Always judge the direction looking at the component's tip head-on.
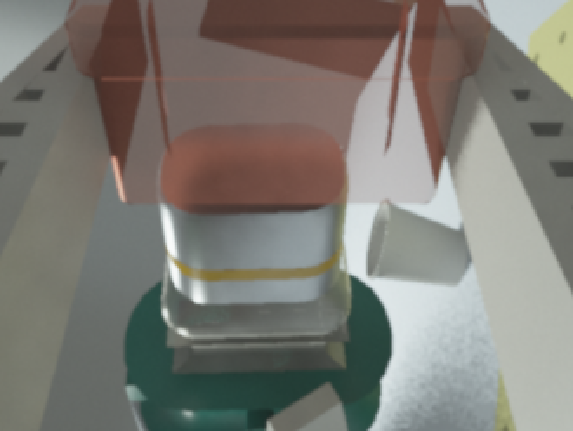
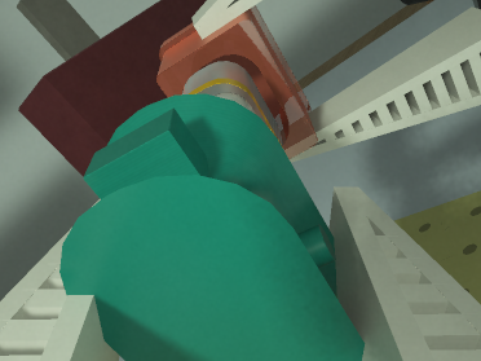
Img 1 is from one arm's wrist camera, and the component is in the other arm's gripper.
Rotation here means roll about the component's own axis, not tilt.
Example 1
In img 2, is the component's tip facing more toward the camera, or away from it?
away

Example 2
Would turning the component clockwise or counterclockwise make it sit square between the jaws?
counterclockwise
